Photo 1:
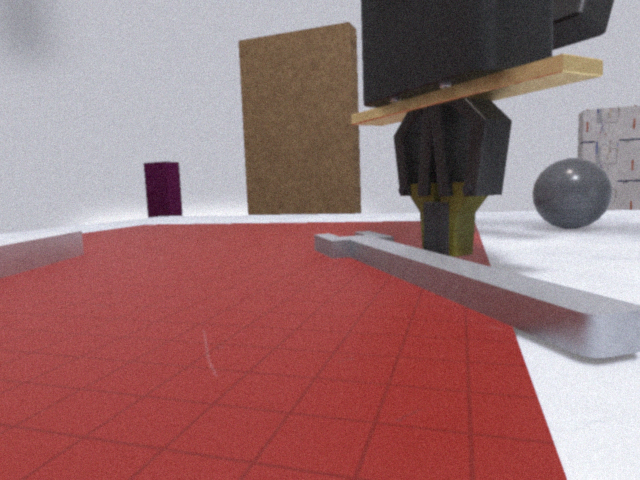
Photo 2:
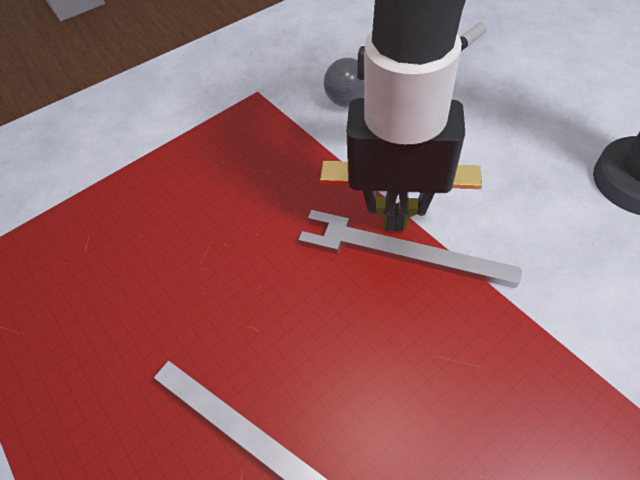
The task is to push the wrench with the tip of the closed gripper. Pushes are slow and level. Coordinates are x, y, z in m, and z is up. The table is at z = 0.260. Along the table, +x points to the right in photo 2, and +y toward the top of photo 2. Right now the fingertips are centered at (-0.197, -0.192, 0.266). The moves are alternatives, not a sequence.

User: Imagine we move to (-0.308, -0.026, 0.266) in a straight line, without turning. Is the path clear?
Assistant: Yes.

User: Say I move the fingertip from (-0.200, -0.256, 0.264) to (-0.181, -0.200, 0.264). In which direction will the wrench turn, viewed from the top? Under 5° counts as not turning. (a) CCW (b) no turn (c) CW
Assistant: a

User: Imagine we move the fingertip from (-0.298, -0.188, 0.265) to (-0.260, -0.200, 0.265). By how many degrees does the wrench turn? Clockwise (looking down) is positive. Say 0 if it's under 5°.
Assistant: 0

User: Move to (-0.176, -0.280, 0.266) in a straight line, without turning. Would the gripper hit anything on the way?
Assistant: Yes

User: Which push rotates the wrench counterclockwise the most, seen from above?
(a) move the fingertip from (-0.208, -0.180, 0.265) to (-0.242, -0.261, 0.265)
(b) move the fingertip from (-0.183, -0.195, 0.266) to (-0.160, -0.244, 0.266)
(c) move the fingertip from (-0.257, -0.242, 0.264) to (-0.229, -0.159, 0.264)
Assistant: (a)
